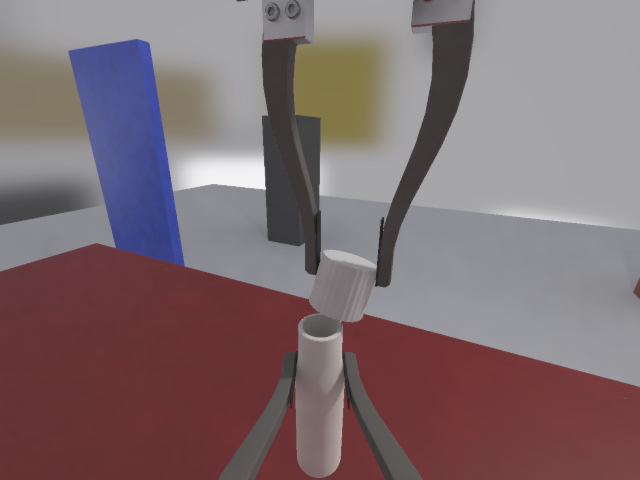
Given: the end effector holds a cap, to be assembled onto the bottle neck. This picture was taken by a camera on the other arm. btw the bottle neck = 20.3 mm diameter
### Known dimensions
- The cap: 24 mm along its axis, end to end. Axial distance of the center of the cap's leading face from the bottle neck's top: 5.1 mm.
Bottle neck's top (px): (320, 325)
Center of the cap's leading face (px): (335, 307)
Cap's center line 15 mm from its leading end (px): (345, 278)
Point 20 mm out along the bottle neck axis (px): (321, 286)
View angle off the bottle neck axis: 53°
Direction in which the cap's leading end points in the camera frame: [-0.28, 0.94, 0.20]
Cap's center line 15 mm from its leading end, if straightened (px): (336, 278)
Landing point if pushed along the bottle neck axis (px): (335, 316)

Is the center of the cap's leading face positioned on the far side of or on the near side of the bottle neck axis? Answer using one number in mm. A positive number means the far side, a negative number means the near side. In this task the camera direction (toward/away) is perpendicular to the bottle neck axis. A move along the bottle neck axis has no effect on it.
8

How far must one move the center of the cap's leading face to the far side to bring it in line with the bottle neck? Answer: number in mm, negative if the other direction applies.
-8

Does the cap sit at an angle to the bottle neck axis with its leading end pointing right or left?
Left

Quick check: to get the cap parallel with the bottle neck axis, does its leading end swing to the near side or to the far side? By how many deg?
9° to the far side

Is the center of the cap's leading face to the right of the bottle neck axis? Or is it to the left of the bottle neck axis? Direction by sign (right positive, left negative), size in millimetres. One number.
7
